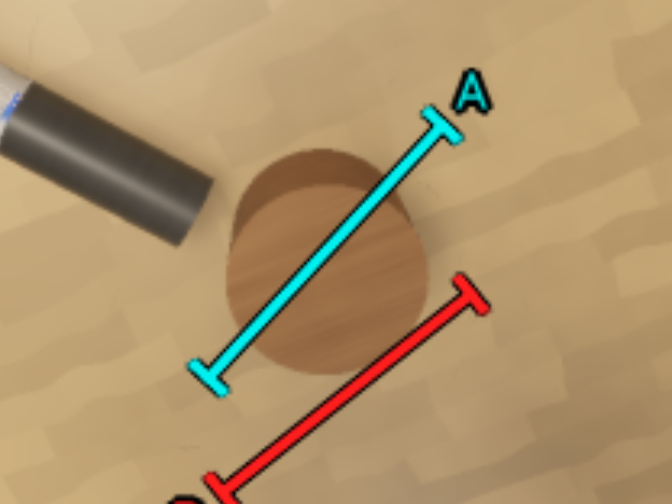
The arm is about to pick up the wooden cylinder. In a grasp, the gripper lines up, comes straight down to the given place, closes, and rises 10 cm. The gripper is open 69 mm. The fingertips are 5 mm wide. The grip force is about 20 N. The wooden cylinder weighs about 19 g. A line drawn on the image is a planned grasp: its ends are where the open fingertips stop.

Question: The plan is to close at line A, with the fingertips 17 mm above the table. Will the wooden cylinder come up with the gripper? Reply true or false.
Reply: true
